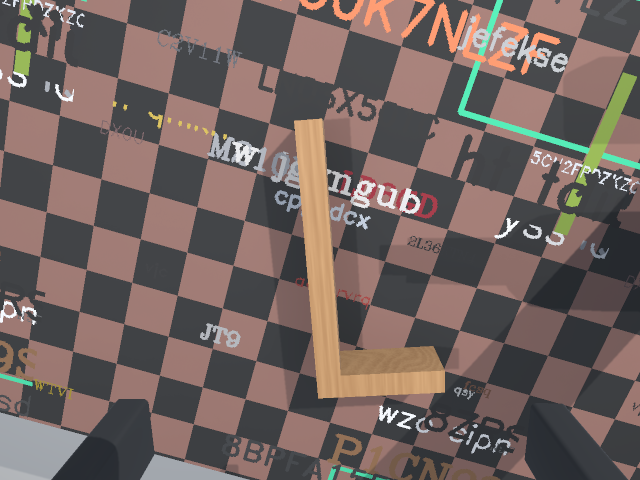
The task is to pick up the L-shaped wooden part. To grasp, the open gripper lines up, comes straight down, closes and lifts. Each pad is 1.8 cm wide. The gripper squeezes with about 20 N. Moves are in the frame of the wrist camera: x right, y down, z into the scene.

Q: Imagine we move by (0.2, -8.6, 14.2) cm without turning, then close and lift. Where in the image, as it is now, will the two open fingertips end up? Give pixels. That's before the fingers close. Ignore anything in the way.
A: (247, 180) and (413, 179)

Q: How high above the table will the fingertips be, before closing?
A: 0.9 cm

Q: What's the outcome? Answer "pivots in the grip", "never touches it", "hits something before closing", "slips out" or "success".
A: success

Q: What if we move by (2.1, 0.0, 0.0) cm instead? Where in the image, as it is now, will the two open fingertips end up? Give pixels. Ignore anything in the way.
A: (229, 428) and (605, 433)

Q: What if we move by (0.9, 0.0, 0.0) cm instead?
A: (187, 426) and (562, 431)

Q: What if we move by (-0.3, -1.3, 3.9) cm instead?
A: (186, 343) and (464, 344)

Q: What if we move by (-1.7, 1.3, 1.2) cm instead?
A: (110, 451) and (445, 456)
